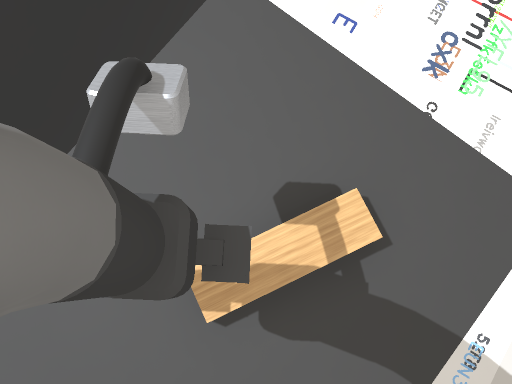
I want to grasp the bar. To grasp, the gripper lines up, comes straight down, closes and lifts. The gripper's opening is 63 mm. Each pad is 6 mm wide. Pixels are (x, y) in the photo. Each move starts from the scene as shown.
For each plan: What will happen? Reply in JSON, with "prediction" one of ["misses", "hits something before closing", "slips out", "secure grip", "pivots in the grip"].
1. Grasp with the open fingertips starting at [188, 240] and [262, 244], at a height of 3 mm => {"prediction": "hits something before closing"}
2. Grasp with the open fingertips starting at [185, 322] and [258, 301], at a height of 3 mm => {"prediction": "hits something before closing"}
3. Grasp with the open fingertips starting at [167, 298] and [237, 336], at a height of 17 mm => {"prediction": "slips out"}
